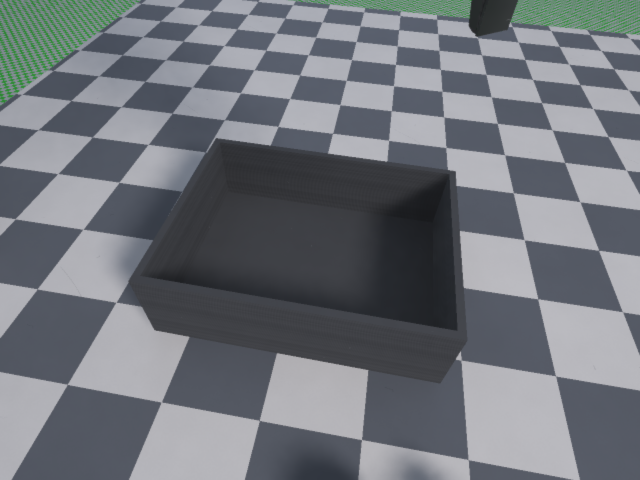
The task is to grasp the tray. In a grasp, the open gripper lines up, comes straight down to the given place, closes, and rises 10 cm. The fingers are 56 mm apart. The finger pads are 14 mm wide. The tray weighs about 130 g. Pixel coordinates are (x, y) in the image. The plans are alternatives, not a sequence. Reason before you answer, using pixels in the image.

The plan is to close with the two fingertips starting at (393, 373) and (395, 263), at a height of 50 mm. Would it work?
Way in: clear.
Between the pads: nothing. They close 4 mm short of it.
Answer: No

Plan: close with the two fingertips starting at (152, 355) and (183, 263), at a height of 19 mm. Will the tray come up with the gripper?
Way in: a finger hits the tray at (159, 229).
Answer: No

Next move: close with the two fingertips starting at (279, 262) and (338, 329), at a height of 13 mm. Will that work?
Way in: a finger hits the tray at (338, 310).
Answer: No.
